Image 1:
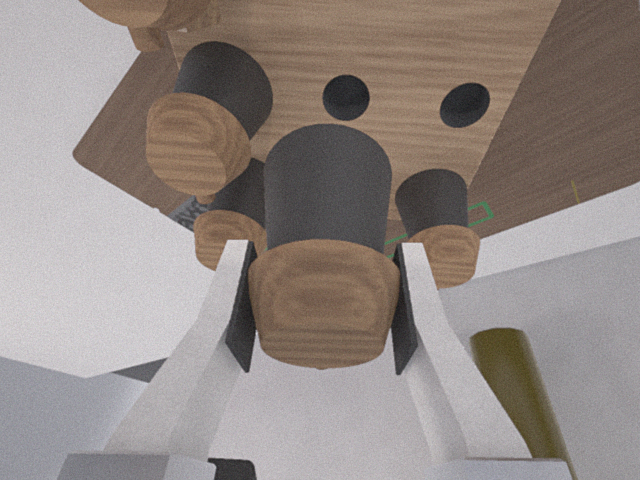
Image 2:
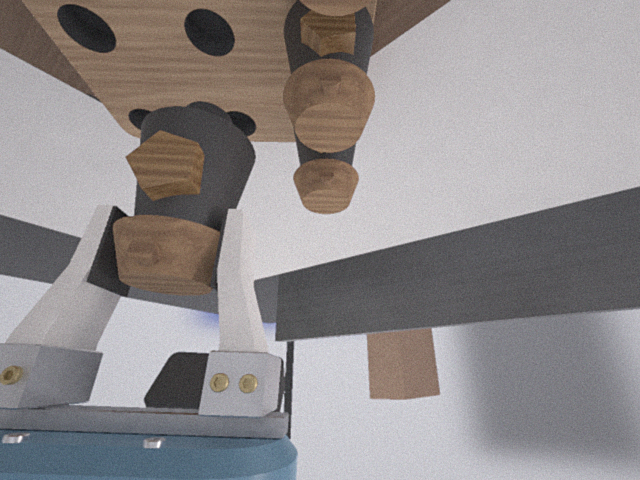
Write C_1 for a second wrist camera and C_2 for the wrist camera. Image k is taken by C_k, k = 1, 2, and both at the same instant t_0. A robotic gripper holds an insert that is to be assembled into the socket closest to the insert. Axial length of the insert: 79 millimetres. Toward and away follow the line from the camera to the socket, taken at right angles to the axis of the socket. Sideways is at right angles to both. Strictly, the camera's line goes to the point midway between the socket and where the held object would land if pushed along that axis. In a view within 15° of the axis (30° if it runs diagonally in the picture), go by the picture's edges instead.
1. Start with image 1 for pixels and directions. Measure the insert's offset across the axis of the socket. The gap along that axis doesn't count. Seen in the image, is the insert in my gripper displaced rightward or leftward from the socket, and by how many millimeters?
Leftward, 6.0 mm
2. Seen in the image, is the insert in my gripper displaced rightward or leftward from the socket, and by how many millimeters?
Leftward, 6.0 mm
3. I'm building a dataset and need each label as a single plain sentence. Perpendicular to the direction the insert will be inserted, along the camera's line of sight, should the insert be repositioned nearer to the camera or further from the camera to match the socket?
It should be repositioned further from the camera.
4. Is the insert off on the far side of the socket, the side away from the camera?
No
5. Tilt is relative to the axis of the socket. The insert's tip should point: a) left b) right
b
